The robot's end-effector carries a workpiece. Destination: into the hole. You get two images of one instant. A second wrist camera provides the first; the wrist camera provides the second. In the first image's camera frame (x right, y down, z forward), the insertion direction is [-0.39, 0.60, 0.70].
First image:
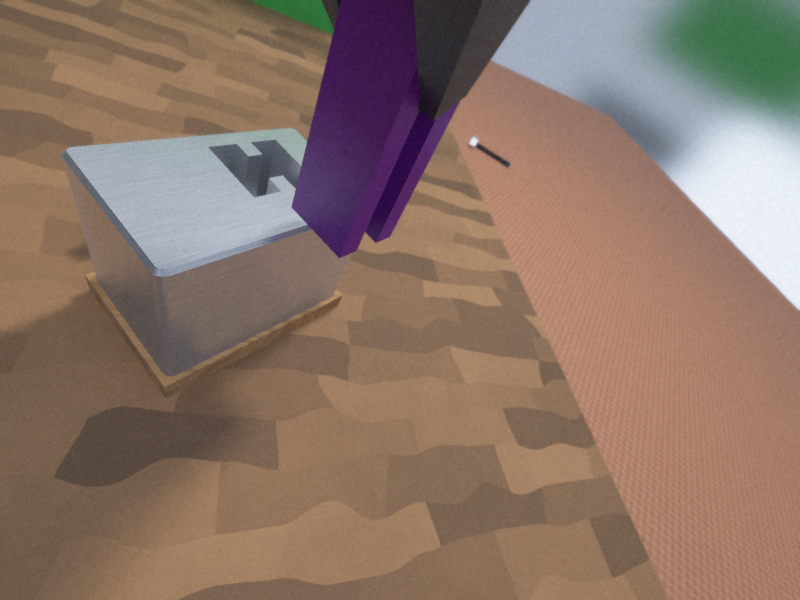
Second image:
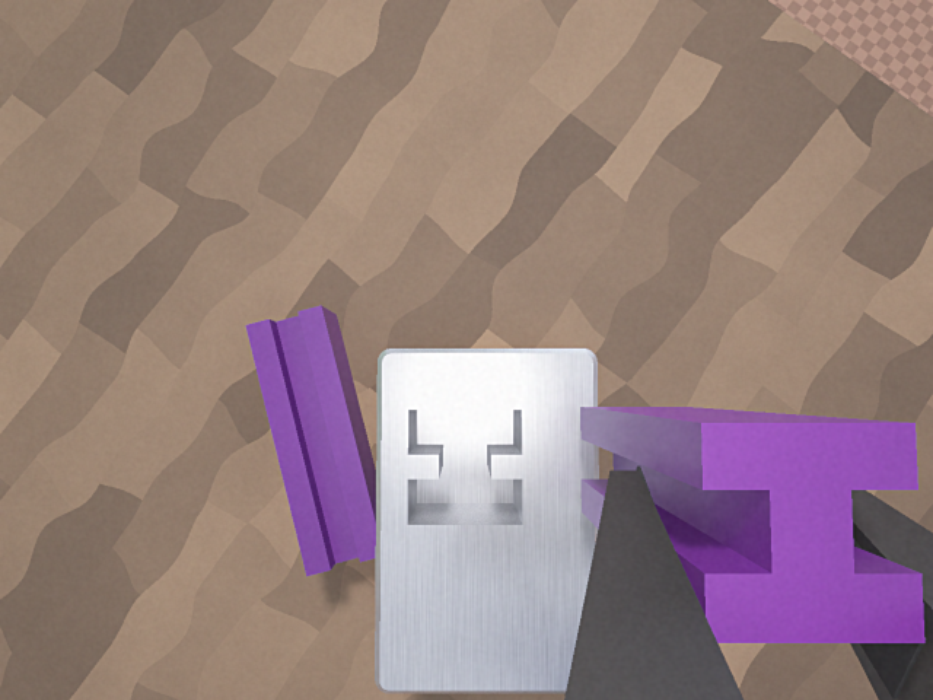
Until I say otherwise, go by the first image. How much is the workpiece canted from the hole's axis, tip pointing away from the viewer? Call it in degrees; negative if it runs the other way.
0
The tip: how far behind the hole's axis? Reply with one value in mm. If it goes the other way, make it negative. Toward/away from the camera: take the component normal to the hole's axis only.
-27.8
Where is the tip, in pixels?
(342, 222)
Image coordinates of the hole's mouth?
(265, 165)
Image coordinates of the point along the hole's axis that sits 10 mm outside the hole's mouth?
(269, 143)
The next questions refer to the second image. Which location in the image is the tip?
(633, 458)
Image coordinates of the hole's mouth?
(465, 466)
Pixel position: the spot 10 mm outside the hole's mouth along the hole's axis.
(465, 471)
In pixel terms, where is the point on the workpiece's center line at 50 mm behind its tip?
(703, 487)
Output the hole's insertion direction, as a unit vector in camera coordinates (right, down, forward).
[0.00, 0.06, 1.00]
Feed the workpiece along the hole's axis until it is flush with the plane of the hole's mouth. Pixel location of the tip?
(627, 456)
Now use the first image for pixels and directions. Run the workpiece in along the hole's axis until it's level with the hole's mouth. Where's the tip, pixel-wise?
(338, 234)
